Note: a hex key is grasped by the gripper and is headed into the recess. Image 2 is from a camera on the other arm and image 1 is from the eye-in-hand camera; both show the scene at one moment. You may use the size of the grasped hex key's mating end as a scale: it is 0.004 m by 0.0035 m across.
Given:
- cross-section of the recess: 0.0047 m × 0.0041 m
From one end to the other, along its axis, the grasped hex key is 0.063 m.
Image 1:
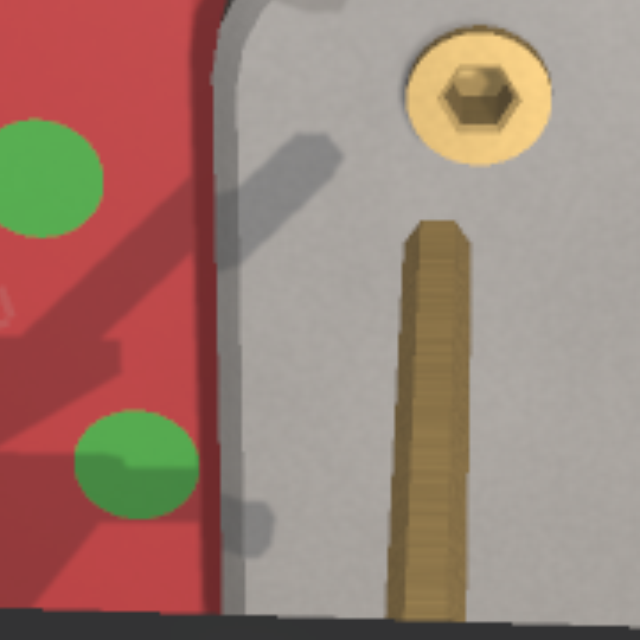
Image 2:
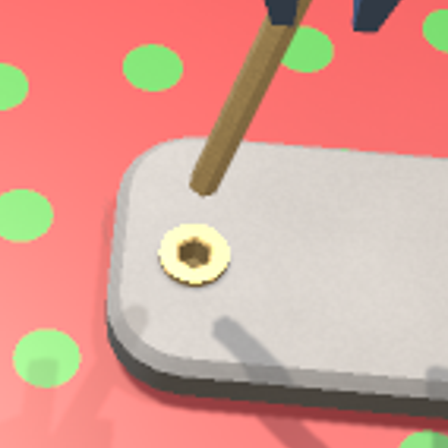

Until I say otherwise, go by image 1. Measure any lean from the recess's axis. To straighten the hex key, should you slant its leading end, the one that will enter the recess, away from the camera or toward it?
away
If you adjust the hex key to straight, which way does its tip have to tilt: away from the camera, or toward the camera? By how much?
Away from the camera, 12 degrees
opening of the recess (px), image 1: (479, 99)
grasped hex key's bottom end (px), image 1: (437, 241)
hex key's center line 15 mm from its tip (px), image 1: (431, 421)
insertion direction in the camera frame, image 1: [-0.01, -0.33, 0.95]
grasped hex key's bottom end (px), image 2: (202, 185)
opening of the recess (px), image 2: (194, 252)
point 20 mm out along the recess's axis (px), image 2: (203, 167)
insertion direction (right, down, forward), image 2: [-0.03, 0.59, 0.80]
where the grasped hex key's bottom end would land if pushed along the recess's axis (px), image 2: (193, 267)
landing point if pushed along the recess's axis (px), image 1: (442, 99)
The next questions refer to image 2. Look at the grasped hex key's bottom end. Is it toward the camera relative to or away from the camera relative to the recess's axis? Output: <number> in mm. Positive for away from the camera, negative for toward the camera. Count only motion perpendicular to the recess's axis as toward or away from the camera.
-2.4
